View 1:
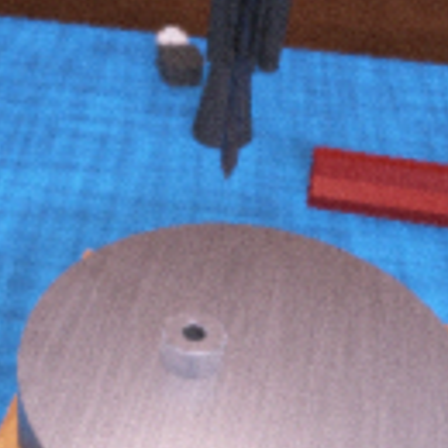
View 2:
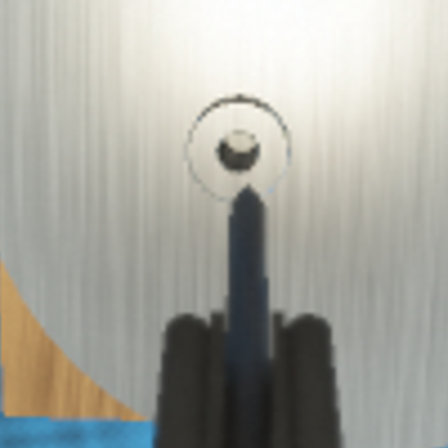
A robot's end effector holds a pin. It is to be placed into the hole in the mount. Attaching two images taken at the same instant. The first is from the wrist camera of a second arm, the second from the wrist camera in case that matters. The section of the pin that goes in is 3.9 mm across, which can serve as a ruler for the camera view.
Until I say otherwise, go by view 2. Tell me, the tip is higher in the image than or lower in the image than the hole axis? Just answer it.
Higher
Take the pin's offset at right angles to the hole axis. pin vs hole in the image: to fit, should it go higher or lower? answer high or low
low
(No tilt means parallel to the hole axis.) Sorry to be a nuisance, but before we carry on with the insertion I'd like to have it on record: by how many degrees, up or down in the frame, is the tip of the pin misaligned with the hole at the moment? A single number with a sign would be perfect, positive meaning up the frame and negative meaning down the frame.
+16°
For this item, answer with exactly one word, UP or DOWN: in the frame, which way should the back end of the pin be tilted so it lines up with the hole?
UP
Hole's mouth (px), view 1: (194, 331)
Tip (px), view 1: (226, 179)
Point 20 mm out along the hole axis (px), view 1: (202, 268)
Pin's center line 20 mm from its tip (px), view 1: (234, 117)
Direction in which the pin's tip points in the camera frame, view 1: [-0.05, 0.64, 0.76]
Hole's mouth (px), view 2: (238, 152)
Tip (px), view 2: (247, 186)
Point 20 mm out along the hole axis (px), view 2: (233, 173)
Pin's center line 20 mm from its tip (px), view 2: (247, 273)
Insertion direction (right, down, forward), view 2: [0.02, -0.36, 0.93]
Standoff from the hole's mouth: 44.2 mm
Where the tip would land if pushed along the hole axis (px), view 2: (254, 135)
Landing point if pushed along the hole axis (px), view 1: (206, 327)
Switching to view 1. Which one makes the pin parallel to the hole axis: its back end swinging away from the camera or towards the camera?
Away
